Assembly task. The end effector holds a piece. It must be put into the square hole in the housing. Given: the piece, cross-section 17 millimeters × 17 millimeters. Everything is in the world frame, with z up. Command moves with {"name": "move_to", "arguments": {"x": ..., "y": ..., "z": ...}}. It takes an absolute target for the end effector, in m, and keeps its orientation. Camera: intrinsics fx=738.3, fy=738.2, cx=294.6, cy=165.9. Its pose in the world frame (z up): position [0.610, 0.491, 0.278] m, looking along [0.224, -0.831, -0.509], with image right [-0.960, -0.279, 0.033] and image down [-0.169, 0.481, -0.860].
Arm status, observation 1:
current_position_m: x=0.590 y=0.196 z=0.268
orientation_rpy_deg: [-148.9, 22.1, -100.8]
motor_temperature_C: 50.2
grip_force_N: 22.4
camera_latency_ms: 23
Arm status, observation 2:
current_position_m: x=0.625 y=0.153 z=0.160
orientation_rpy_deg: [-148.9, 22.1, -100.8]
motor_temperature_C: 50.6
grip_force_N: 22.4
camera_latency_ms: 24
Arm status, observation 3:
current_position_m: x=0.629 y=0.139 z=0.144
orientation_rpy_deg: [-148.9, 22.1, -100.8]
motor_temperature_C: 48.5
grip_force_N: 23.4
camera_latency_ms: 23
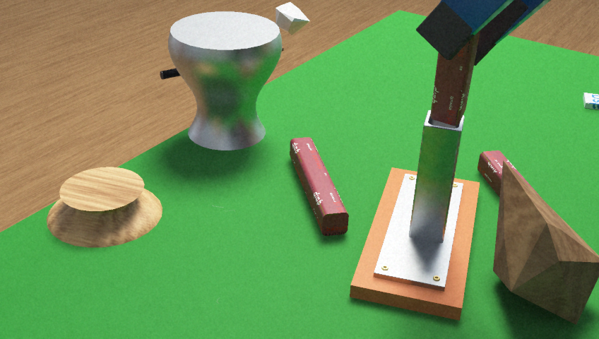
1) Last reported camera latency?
23 ms
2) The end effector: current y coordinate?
0.139 m
